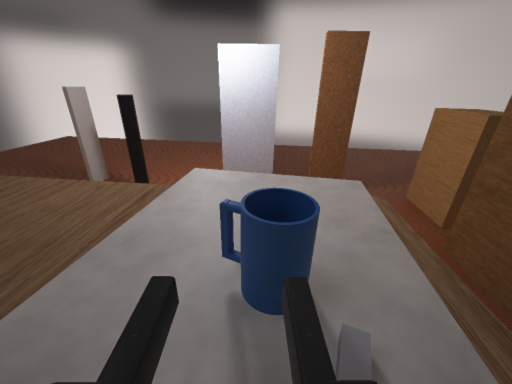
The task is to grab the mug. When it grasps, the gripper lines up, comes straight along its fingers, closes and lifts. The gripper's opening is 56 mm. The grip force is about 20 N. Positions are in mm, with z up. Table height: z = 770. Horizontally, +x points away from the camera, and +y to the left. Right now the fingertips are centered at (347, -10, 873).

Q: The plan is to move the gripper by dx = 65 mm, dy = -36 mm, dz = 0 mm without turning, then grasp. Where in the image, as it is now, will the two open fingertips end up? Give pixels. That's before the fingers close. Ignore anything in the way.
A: (248, 223) and (318, 224)

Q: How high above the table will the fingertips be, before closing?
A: 103 mm

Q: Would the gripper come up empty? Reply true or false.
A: true
